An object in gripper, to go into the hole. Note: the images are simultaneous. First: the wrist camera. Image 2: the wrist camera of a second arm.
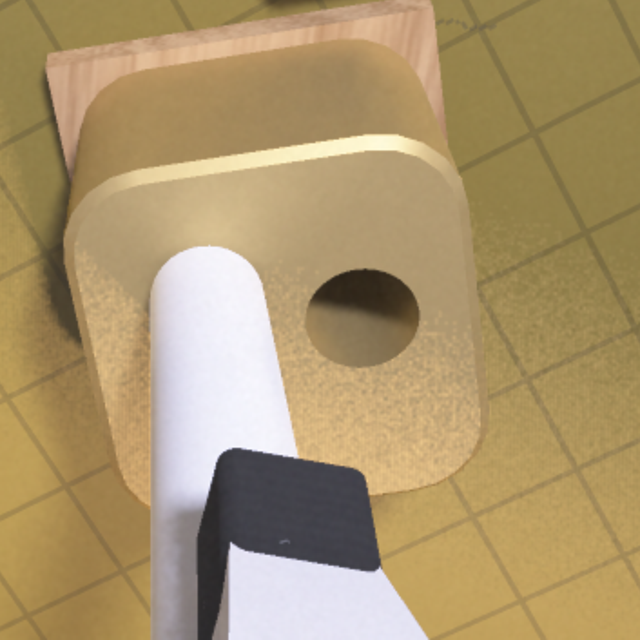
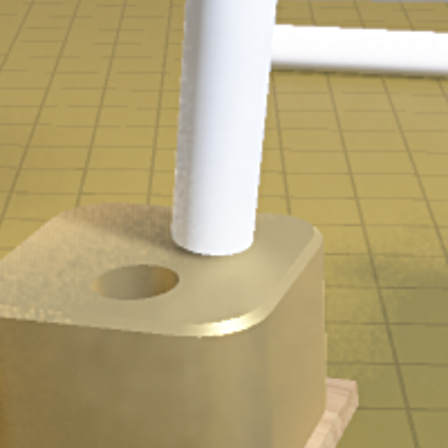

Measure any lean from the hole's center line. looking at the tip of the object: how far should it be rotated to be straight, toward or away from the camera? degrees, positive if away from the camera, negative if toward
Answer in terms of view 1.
-9°

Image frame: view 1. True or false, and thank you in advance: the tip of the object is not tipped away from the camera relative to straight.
False

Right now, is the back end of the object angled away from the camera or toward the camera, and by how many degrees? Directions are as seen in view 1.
Toward the camera, 9 degrees

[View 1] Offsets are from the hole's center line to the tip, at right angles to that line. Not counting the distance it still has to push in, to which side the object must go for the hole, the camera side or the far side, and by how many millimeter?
To the far side, 6.5 mm.

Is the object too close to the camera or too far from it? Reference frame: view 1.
Too close

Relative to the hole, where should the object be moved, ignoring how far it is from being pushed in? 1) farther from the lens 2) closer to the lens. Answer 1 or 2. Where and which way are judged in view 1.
1

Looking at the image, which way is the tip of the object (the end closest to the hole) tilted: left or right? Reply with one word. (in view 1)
left

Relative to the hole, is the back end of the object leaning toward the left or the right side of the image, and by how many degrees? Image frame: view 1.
Toward the right side, 2 degrees

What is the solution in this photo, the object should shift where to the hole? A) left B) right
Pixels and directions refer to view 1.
B

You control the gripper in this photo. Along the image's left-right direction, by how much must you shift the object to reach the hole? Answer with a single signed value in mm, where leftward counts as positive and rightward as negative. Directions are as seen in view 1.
-19.9 mm

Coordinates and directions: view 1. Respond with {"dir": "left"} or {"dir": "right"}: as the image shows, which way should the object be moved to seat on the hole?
{"dir": "right"}
